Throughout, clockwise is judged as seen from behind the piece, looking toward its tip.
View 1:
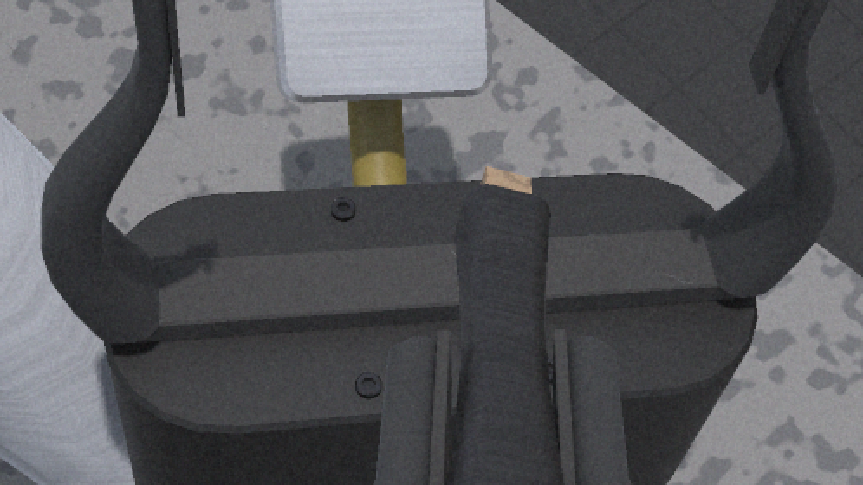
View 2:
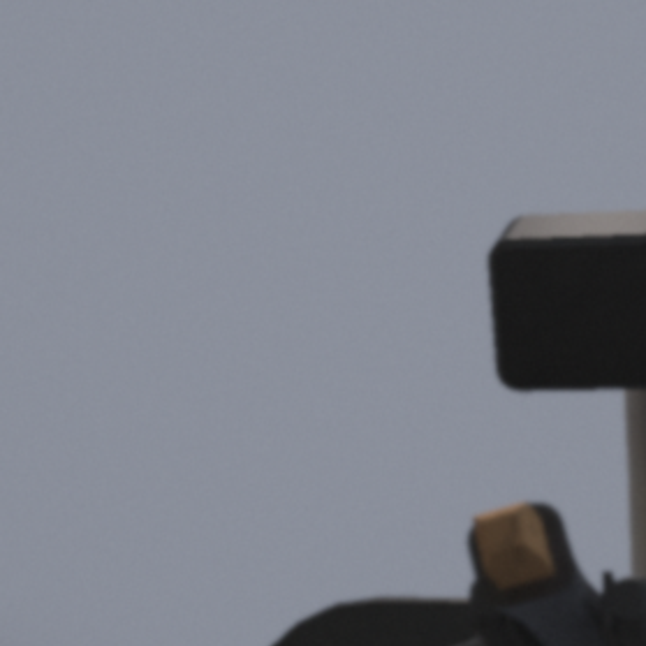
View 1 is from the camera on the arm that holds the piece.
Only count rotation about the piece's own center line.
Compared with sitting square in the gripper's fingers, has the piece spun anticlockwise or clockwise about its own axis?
clockwise
